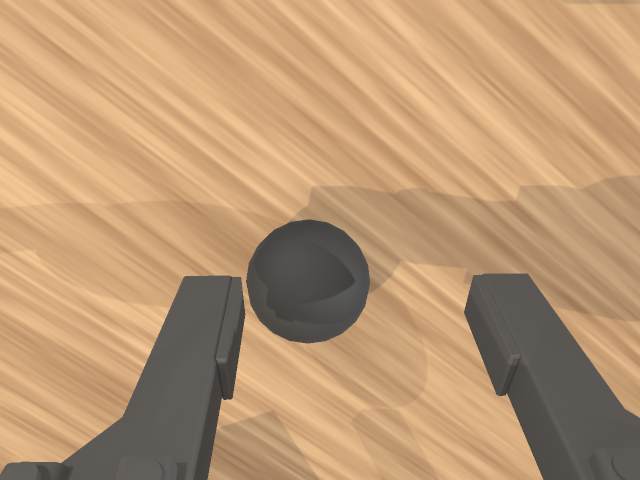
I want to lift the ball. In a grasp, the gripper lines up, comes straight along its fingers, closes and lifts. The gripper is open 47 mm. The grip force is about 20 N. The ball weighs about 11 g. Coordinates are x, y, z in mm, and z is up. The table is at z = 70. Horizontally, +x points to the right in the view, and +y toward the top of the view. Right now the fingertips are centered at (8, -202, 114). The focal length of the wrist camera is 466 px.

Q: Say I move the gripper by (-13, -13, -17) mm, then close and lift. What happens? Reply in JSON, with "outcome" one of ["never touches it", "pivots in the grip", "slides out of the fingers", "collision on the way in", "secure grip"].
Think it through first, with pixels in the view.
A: Open fingertips: (200, 319) and (388, 317)
Their height above the table: 27 mm
Way in: clear.
The fingers overlap it by 5 mm from their tips.
They meet a corner or a slope.
That's too steep for friction to hold.
Answer: {"outcome": "slides out of the fingers"}

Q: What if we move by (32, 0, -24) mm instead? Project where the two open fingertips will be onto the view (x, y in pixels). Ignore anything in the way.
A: (379, 259) and (557, 258)

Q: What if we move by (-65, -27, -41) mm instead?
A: (49, 330) and (205, 328)

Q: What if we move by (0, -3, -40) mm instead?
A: (260, 254) and (421, 253)

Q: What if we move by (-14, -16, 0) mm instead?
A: (183, 364) and (399, 361)

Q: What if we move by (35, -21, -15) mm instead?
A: (393, 349) and (575, 347)

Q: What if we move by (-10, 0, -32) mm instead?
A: (221, 252) and (392, 251)
